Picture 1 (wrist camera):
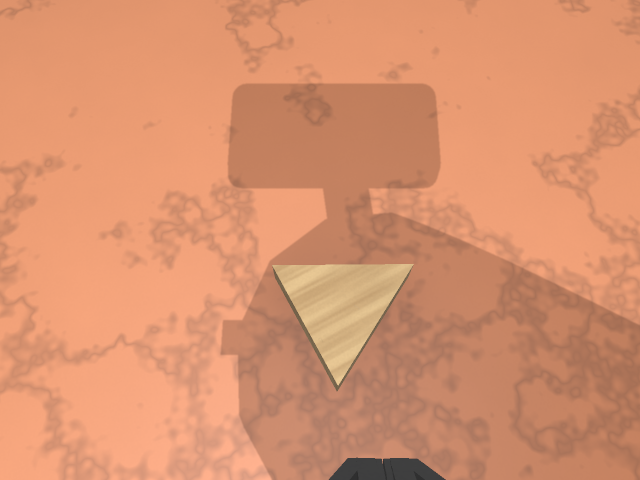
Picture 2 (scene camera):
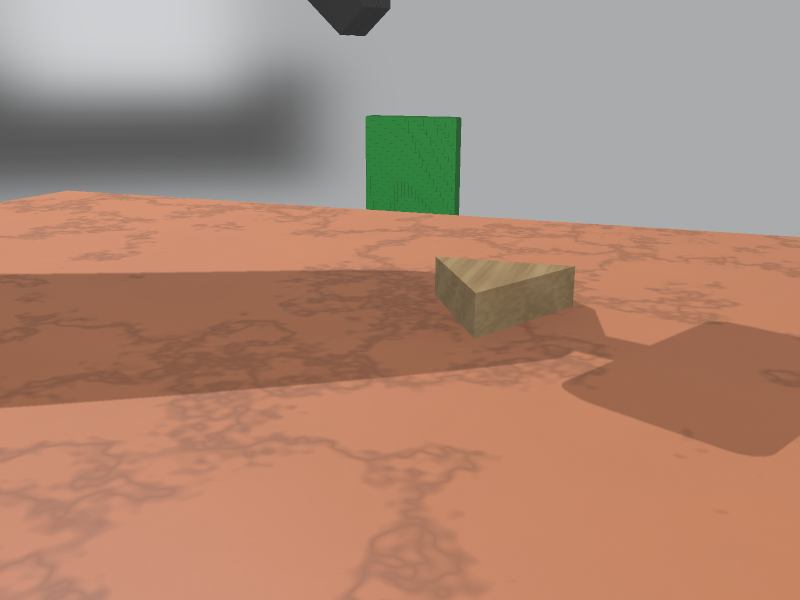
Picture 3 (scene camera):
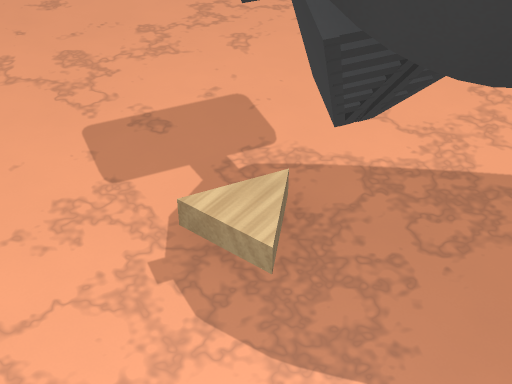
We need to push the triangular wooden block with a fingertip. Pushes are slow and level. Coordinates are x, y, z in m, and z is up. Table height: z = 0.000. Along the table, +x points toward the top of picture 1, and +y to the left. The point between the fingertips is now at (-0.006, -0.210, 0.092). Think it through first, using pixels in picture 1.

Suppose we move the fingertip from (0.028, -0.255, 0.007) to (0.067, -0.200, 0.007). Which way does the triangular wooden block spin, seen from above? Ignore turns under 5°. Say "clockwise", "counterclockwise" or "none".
Center of mass: (340, 308)
Path: (483, 380) to (323, 272)
Looking along the push, its line passes 0.007 m right of the center of mass.
Pushing on the right turns it counterclockwise.
Answer: counterclockwise
